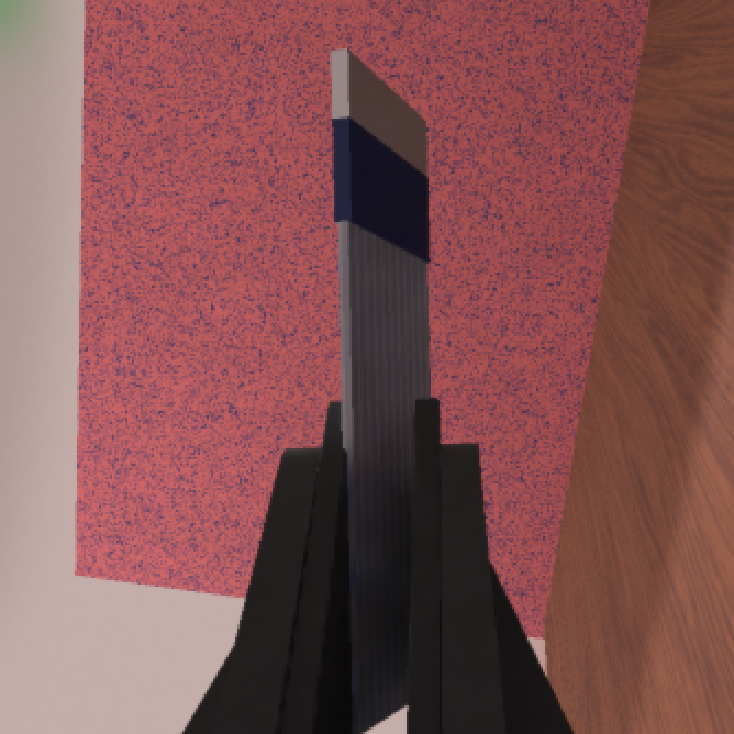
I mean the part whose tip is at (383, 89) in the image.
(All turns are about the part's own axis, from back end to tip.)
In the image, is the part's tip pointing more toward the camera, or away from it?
away
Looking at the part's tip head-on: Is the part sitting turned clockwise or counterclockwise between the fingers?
clockwise
